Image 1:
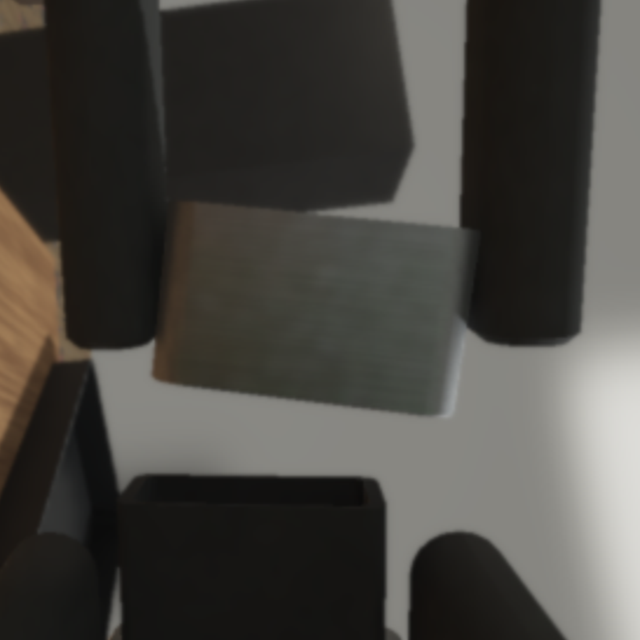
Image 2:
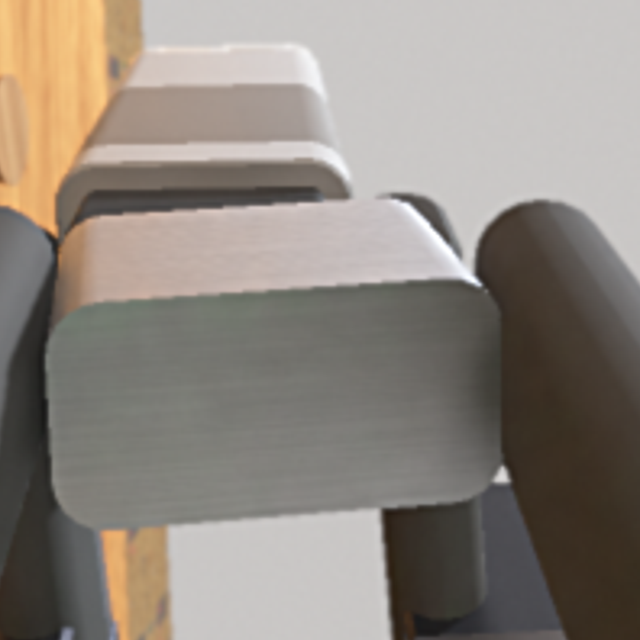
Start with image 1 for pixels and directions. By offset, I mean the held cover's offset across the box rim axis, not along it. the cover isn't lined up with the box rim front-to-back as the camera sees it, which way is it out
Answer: back, away from the camera
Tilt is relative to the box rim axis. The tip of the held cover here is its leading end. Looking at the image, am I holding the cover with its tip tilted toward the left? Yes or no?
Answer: Yes
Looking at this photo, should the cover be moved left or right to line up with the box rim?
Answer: It should be moved left.
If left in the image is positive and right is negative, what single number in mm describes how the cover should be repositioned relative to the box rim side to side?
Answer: +6.4 mm
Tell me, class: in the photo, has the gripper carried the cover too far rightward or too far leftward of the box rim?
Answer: It has carried it too far rightward.
